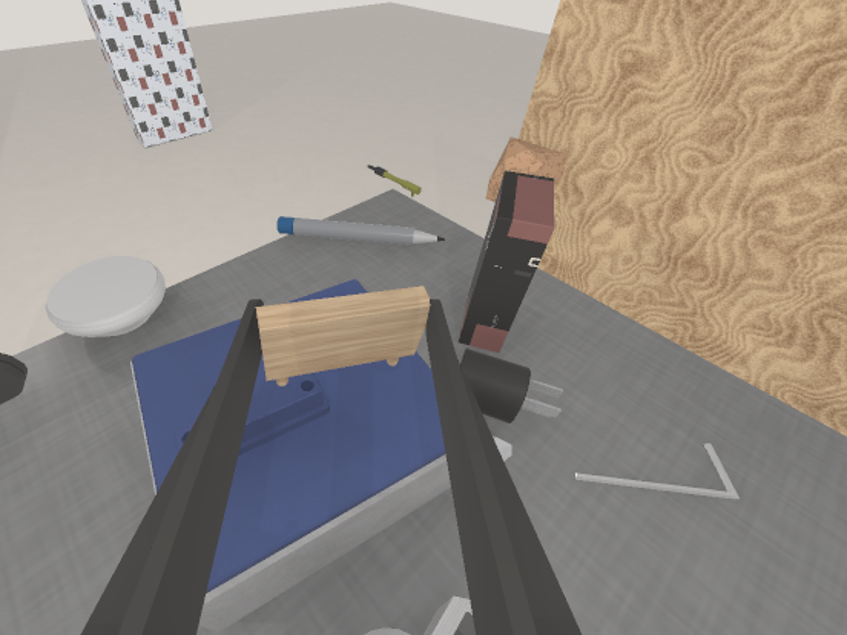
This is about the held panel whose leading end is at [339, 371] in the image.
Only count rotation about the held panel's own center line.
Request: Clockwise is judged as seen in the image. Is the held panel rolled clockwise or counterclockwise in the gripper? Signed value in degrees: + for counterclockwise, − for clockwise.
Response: 16
